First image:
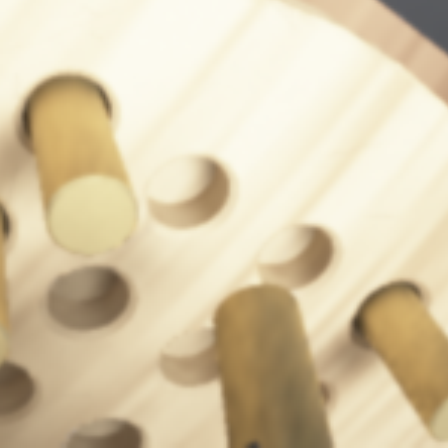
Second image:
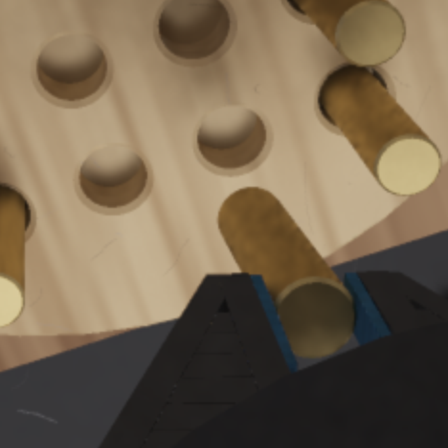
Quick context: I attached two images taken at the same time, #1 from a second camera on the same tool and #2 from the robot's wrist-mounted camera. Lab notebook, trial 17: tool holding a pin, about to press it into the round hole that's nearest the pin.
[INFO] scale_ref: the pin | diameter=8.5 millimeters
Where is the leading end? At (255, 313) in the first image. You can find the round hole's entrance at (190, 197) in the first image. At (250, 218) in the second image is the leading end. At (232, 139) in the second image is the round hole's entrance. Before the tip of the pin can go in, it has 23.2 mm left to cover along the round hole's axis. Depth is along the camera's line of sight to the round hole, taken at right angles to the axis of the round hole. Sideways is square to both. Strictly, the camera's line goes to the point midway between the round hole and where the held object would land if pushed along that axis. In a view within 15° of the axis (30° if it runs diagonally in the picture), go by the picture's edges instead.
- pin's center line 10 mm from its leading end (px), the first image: (268, 382)
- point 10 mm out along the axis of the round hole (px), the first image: (209, 239)
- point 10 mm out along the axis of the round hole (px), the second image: (246, 168)
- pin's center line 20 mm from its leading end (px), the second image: (288, 277)
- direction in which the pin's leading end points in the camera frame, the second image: [-0.01, -0.15, 0.99]
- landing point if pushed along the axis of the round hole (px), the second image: (219, 144)
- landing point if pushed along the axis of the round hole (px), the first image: (203, 205)

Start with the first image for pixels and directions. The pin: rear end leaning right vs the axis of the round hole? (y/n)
no

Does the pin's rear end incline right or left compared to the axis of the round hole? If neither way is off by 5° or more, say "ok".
left

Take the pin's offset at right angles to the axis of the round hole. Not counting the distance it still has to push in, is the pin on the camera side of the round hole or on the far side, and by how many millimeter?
On the far side, 2 mm.

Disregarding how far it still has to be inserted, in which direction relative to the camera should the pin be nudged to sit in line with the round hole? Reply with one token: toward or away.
toward

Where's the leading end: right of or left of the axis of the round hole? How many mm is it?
1 mm right

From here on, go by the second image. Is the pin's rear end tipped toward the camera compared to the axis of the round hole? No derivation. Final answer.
yes

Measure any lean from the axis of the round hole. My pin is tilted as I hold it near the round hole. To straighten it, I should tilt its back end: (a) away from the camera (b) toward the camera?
a
